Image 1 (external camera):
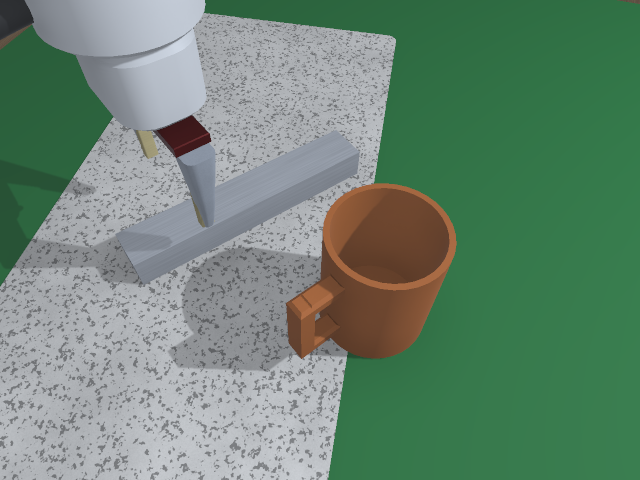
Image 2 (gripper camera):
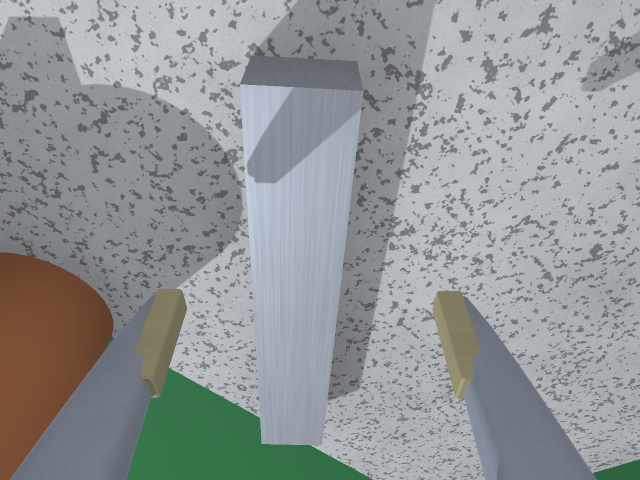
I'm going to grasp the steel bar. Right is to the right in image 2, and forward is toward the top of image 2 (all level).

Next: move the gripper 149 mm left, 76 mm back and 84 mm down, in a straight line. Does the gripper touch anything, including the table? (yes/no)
yes

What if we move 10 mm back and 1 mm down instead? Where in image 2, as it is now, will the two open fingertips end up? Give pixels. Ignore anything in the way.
(193, 322) and (427, 323)

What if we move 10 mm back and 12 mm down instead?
(201, 291) and (420, 293)

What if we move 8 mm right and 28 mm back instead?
(228, 363) and (444, 364)
